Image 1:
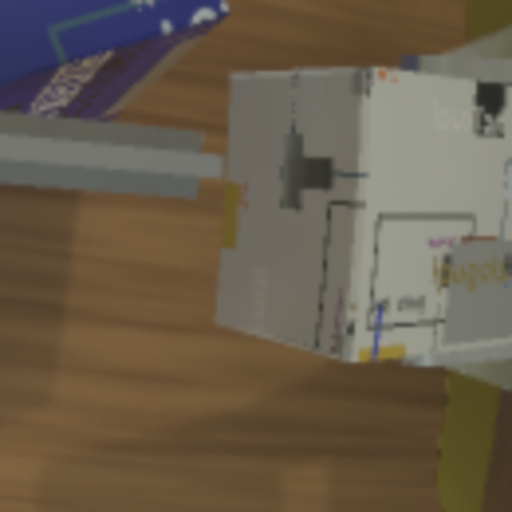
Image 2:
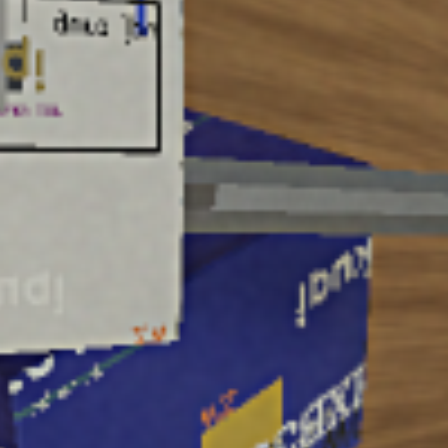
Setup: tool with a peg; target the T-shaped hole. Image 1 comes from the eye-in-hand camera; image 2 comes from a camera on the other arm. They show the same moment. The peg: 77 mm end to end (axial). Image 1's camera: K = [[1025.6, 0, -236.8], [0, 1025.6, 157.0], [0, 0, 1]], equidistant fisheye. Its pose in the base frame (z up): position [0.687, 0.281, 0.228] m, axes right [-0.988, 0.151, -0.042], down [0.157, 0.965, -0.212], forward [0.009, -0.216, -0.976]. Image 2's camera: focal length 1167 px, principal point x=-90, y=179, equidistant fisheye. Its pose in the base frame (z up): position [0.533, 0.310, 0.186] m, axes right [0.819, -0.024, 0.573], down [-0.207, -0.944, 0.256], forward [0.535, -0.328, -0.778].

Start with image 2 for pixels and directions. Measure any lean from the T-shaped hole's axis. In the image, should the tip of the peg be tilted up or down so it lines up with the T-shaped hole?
down

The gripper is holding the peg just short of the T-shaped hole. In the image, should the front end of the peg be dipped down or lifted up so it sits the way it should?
down

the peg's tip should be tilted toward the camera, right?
no

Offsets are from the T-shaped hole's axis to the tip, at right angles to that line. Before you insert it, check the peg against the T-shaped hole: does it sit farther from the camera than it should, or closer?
Farther

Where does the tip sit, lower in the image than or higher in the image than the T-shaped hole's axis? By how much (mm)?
0.1 mm higher
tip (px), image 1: x=206, y=165
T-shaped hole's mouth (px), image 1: x=306, y=172
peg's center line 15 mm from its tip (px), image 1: x=107, y=156
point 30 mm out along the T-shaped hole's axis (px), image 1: x=125, y=164
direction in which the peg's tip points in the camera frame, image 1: [0.99, 0.08, 0.11]
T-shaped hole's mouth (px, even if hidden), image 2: x=132, y=196
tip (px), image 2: x=191, y=195
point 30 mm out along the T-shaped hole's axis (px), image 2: x=344, y=194
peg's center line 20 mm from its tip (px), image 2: x=308, y=199
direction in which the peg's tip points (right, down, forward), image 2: [-0.89, -0.03, -0.45]
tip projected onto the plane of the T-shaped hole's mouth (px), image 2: x=100, y=196
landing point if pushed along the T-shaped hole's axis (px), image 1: x=273, y=168

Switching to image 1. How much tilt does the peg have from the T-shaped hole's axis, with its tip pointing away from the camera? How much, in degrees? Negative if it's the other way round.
-7

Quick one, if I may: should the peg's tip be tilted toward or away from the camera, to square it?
Away

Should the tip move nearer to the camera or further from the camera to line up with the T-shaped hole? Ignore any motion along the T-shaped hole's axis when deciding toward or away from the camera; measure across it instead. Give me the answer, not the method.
nearer

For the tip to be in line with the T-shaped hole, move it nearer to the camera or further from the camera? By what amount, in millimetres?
6.9 mm nearer
